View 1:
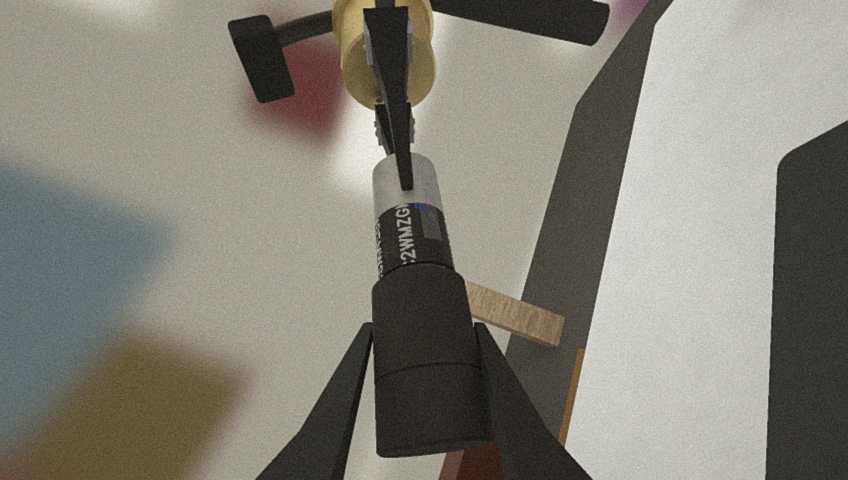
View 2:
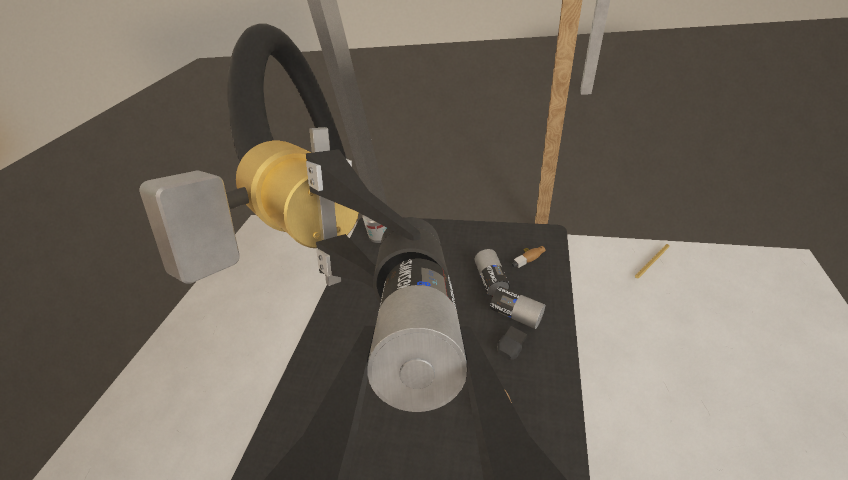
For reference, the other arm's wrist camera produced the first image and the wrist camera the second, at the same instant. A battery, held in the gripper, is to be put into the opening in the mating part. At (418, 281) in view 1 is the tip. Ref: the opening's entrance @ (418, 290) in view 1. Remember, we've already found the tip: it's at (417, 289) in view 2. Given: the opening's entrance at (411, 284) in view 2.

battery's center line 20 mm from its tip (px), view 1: (412, 241)
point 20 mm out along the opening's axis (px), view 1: (414, 249)
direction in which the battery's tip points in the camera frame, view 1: [0.13, 0.83, -0.54]
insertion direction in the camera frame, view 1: [0.11, 0.82, -0.56]
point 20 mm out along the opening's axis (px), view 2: (411, 303)
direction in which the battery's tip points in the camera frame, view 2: [-0.01, -0.31, 0.95]
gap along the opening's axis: 5.8 mm
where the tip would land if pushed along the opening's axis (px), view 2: (417, 284)
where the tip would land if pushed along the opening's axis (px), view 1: (419, 293)
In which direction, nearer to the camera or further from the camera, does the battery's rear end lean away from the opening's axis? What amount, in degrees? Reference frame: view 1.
nearer, 2°
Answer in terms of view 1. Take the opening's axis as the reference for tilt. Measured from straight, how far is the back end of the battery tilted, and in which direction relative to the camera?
2°, toward the camera
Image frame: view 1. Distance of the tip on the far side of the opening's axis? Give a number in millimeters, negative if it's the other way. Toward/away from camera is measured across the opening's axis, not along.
3.3
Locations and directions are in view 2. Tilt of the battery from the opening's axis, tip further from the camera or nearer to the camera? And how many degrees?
further, 1°
